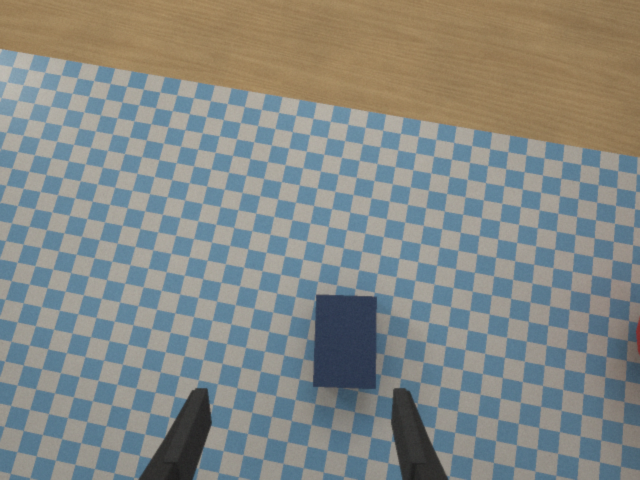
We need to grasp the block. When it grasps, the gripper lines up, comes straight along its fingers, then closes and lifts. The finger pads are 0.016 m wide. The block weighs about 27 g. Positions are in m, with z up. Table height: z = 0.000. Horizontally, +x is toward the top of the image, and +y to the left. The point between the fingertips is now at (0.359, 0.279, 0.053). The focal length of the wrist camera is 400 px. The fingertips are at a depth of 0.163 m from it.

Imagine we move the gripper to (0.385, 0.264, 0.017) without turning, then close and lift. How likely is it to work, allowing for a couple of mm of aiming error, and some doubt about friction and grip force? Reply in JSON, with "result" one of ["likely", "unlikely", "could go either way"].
{"result": "likely"}

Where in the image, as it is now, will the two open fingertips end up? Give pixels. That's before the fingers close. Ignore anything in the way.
(261, 334) and (407, 334)

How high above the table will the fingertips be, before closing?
0.017 m

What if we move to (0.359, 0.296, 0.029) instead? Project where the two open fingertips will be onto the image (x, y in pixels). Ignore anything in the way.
(190, 393) and (347, 393)

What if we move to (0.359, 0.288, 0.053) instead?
(188, 405) and (369, 406)
